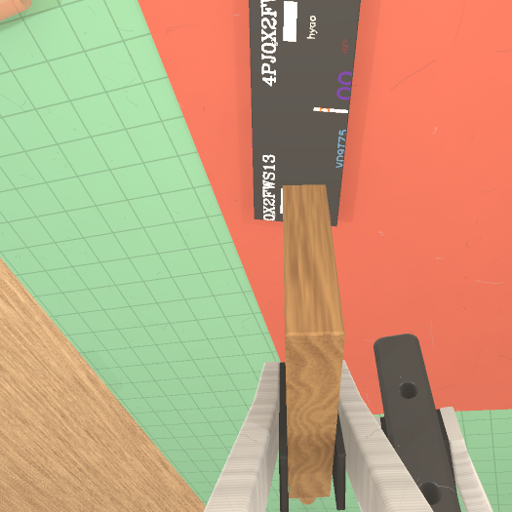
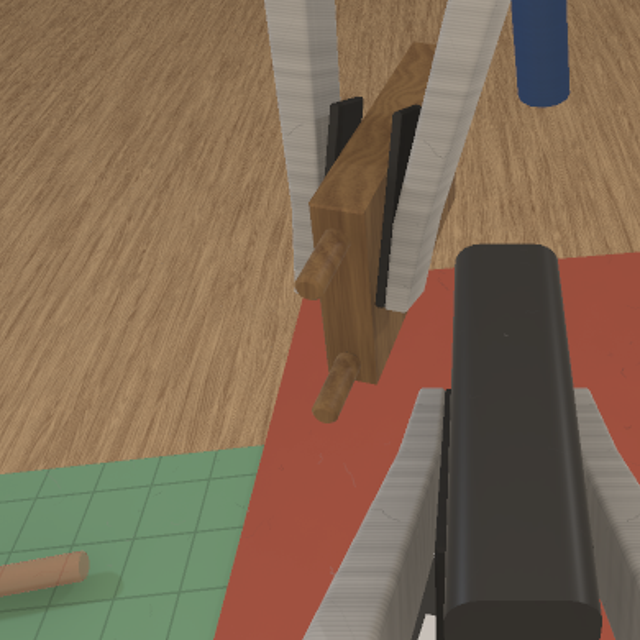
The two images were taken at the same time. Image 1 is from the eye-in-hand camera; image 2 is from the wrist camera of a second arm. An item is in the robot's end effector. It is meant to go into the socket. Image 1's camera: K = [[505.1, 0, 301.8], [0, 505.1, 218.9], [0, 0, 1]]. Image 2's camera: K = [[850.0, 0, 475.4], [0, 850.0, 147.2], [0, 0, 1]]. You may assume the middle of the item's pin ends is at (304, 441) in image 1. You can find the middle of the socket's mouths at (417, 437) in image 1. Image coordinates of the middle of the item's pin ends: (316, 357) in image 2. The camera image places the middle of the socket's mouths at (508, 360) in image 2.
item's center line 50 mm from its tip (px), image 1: (306, 335)
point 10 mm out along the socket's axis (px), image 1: (414, 419)
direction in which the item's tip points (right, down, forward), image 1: [-0.01, 0.78, 0.63]
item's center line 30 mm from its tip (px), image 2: (372, 247)
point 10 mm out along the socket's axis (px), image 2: (506, 318)
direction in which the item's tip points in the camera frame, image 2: [-0.23, 0.54, -0.81]
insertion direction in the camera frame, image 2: [0.00, 0.54, -0.84]
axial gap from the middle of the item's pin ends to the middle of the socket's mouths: 2.6 mm
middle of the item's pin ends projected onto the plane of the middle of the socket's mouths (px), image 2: (313, 368)
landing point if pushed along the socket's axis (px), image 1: (306, 445)
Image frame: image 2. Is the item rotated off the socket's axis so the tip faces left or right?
left
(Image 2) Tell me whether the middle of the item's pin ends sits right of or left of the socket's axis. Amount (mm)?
left, 32.7 mm
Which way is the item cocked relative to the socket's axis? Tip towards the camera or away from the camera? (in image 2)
away
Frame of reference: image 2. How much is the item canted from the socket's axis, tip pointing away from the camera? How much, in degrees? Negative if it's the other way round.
2
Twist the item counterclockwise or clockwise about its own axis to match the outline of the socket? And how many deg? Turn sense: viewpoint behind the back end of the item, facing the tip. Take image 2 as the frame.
clockwise, 1°
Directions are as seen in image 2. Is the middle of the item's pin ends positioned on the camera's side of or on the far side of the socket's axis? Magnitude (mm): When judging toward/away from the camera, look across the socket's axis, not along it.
far side, 5.3 mm
